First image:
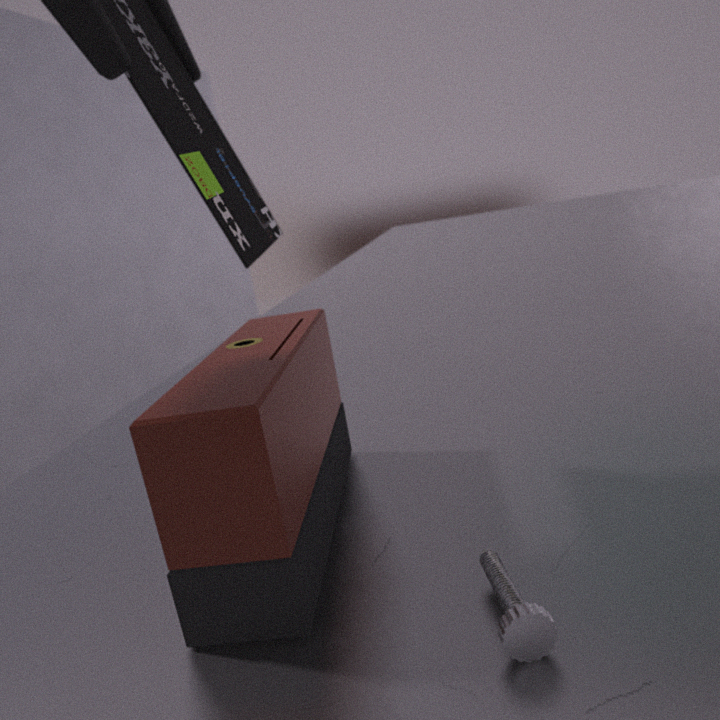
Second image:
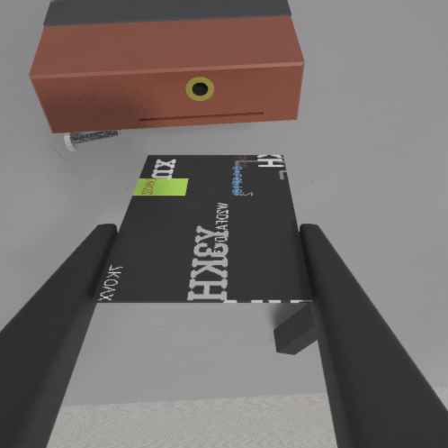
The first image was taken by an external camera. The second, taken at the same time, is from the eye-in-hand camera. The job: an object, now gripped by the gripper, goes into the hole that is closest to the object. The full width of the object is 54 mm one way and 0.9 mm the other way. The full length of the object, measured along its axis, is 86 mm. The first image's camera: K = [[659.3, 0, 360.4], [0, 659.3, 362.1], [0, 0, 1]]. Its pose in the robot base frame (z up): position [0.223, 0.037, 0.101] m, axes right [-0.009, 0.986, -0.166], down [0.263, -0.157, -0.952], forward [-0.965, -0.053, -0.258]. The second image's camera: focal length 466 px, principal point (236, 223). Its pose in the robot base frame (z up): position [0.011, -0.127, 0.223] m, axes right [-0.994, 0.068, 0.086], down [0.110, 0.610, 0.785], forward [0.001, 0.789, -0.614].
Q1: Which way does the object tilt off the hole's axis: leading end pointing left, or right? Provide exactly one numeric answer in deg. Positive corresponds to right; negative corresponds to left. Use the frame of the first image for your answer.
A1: +20.1
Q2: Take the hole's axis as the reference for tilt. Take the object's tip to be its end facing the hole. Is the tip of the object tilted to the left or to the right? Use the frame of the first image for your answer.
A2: The tip is tilted to the right.
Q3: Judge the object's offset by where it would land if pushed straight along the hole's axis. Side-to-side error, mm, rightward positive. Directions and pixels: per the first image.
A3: -1 mm
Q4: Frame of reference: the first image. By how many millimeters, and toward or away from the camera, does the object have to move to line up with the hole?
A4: 5 mm toward the camera.
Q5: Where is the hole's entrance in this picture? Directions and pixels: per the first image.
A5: (288, 336)
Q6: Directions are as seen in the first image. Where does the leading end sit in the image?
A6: (267, 249)
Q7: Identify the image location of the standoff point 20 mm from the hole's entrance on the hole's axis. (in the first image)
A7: (275, 273)
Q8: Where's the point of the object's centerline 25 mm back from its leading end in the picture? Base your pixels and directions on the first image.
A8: (222, 176)
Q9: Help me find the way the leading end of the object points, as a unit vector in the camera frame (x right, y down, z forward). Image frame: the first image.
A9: [0.49, 0.83, 0.28]
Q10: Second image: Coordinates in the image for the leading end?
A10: (215, 155)
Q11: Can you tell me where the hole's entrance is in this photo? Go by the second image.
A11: (202, 116)
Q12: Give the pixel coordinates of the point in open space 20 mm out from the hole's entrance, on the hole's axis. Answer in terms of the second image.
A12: (204, 147)
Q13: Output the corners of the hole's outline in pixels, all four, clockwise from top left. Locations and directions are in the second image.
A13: (141, 118), (261, 112), (261, 114), (142, 121)
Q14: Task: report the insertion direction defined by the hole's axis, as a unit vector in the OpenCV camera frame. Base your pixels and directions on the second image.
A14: [-0.09, -0.78, 0.61]
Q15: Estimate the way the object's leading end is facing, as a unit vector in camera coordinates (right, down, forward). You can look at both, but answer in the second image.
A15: [0.00, -0.54, 0.84]
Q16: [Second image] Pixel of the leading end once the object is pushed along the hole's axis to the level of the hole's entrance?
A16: (212, 112)
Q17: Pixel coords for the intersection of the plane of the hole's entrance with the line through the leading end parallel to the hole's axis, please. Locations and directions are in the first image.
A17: (284, 334)
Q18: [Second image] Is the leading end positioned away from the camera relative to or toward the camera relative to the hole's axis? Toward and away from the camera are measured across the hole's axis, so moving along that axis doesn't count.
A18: Toward
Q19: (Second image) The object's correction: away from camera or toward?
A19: Away from the camera.
